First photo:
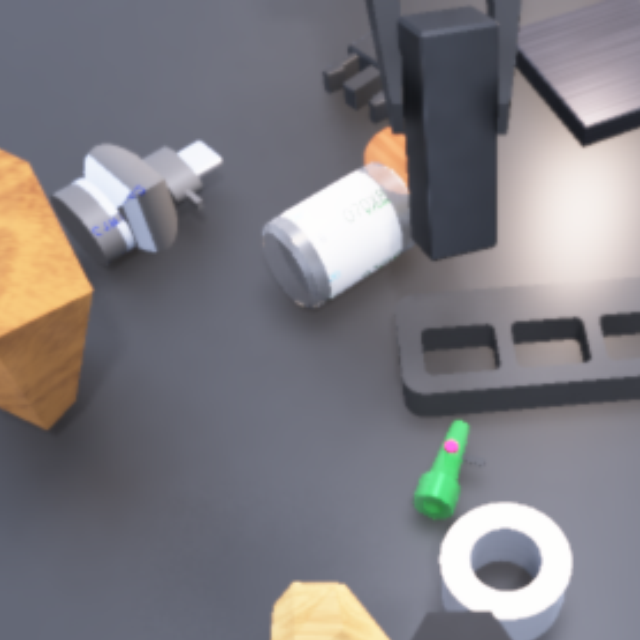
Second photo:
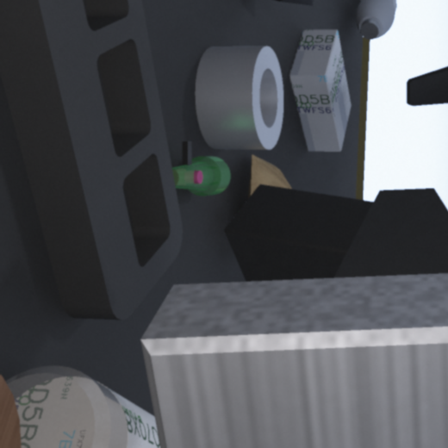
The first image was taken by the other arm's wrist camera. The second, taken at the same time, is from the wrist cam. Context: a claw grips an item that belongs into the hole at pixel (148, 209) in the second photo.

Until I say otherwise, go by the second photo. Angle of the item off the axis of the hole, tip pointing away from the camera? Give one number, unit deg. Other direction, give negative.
14.8
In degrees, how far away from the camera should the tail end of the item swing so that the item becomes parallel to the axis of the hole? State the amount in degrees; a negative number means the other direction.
14.8
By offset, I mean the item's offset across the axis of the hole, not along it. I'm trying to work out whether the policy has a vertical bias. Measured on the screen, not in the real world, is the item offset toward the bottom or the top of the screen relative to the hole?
Bottom
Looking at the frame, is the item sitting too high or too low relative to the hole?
Too low
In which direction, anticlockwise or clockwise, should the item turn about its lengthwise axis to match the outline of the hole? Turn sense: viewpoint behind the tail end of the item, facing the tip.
Clockwise
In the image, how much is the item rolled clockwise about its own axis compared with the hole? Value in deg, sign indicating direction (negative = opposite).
-17.1
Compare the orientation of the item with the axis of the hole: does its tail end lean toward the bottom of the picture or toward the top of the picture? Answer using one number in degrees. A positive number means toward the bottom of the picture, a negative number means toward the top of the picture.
7.6
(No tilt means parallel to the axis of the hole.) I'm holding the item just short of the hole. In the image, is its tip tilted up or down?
Up
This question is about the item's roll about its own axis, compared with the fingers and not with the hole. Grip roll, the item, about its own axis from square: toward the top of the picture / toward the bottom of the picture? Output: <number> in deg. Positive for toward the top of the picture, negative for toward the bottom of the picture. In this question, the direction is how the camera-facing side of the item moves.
-21.3
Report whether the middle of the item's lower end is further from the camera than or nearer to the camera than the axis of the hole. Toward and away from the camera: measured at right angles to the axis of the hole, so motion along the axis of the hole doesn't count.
Nearer
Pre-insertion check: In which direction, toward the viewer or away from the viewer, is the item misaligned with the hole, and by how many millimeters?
Toward the viewer, 10.1 mm
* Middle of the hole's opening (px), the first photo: [460, 349]
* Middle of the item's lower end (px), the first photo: [453, 244]
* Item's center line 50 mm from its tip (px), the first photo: [448, 45]
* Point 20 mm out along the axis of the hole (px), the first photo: [461, 301]
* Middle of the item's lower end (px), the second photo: [253, 238]
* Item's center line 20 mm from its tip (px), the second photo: [329, 252]
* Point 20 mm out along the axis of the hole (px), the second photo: [225, 211]
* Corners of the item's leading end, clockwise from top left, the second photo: [257, 187], [279, 246], [249, 288], [223, 229]
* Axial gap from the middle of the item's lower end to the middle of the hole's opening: 3.06 cm
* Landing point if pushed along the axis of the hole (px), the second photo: [127, 235]
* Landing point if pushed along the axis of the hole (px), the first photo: [453, 320]
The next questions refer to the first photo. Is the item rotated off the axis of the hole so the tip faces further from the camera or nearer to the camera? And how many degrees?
Nearer, 16.5 degrees
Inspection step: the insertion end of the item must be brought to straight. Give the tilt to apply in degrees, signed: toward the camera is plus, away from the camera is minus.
-16.5°
